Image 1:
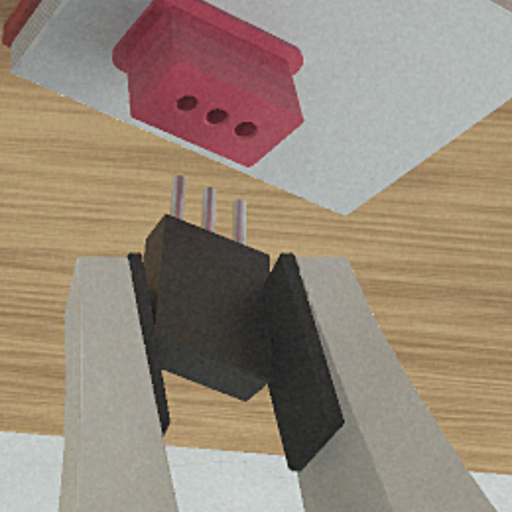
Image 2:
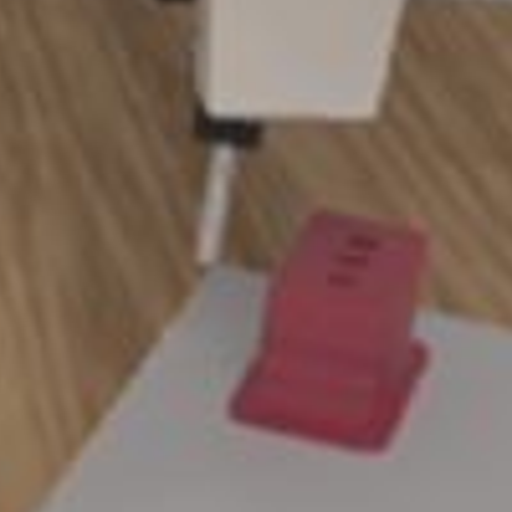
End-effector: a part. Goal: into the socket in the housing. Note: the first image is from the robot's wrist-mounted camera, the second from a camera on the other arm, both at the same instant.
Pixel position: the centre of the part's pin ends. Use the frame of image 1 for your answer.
(209, 192)
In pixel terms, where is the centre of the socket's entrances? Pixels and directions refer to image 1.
(216, 117)
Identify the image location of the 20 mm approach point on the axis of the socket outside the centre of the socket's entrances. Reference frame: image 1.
(235, 227)
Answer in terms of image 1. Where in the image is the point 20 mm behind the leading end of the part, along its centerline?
(204, 291)
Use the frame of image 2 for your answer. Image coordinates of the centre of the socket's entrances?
(351, 258)
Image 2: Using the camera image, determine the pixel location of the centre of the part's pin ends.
(209, 249)
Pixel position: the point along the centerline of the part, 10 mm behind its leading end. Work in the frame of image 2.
(226, 144)
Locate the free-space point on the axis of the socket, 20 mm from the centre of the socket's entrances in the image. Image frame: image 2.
(382, 59)
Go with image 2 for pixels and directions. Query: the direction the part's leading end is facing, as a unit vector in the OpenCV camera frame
[-0.14, 0.92, 0.37]
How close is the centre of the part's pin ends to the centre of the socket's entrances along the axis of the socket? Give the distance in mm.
1 mm
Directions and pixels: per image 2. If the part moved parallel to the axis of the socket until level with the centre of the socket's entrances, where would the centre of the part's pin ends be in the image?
(207, 261)
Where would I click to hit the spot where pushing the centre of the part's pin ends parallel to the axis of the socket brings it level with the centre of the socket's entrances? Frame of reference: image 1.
(208, 186)
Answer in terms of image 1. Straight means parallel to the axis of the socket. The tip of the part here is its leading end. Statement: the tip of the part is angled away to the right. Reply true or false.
true
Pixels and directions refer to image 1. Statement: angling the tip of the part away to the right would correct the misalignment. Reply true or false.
false
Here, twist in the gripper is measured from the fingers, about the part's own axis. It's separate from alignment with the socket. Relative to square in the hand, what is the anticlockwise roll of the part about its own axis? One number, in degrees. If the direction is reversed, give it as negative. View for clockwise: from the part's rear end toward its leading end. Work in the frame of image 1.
-17
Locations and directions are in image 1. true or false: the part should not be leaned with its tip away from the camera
true
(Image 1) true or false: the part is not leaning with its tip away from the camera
false
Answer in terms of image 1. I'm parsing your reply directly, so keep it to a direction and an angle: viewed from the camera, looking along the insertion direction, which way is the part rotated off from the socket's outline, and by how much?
counterclockwise 9°
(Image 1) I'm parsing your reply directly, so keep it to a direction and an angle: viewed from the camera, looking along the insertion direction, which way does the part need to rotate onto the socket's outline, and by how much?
clockwise 9°
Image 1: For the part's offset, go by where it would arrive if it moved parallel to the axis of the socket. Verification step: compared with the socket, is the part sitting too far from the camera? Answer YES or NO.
YES
